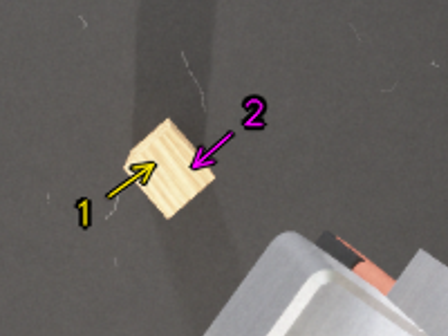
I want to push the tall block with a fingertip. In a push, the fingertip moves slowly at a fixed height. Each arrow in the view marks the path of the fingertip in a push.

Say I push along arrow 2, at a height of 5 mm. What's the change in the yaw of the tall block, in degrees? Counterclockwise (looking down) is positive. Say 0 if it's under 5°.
-32
